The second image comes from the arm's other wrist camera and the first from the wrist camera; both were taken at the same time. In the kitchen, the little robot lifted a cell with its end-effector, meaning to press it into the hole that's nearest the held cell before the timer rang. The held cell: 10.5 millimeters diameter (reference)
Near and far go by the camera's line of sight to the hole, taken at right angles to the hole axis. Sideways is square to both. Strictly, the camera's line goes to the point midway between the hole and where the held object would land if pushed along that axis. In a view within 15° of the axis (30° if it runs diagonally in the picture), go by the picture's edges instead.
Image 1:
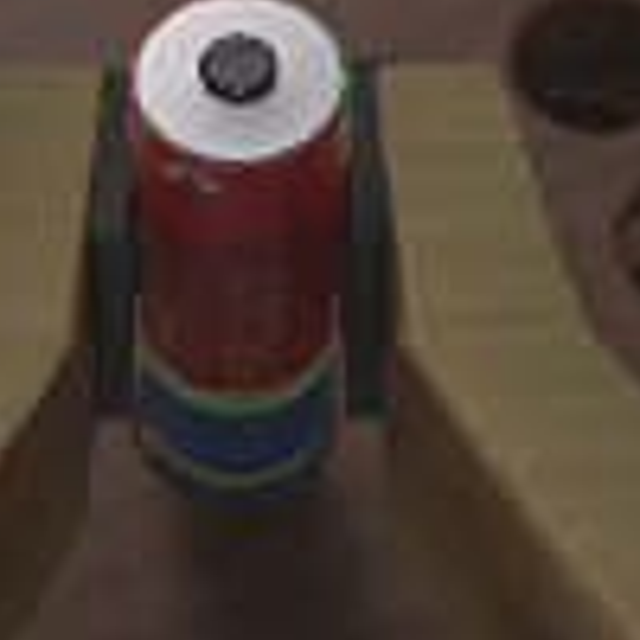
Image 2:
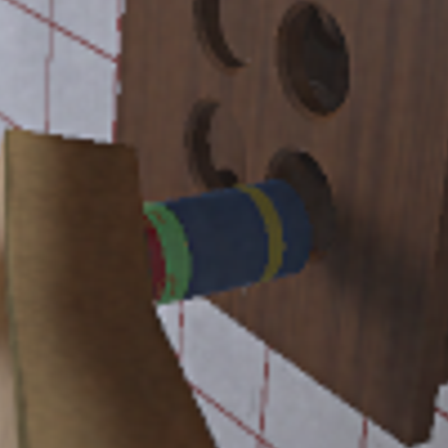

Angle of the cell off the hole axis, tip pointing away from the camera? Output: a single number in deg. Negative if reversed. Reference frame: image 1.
0

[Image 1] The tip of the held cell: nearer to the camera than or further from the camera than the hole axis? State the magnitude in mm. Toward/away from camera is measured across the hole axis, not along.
nearer, 3 mm
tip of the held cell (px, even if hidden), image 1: (238,433)
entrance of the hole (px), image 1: (236,418)
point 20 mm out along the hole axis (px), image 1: (237,282)
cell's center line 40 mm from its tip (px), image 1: (239,117)
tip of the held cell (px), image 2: (284,226)
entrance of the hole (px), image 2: (298,205)
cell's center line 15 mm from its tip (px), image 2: (162,253)
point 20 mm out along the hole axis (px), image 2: (137,238)
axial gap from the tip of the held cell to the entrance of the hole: 3 mm
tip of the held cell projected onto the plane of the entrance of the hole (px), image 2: (311,220)
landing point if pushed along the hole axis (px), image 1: (238,454)
